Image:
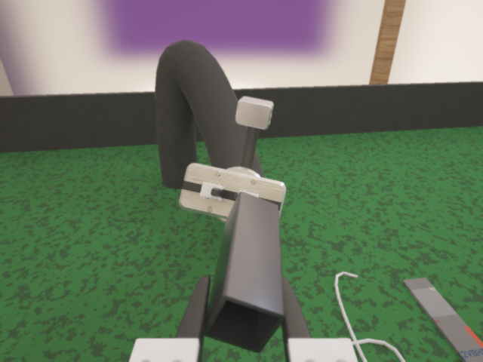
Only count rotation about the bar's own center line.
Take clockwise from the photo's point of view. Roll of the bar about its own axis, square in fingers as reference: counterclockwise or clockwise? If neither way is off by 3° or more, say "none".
clockwise
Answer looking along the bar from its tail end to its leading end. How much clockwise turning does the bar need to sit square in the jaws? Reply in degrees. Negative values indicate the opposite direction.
-22
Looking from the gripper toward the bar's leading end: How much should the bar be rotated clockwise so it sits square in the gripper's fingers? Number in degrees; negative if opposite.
-22
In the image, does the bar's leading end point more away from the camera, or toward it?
away
